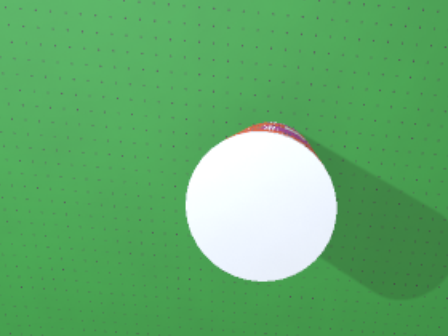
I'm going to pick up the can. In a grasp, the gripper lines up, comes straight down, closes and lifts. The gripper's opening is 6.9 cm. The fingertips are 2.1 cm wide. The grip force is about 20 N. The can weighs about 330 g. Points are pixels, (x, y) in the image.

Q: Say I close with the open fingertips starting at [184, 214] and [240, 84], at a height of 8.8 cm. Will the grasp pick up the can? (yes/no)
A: no
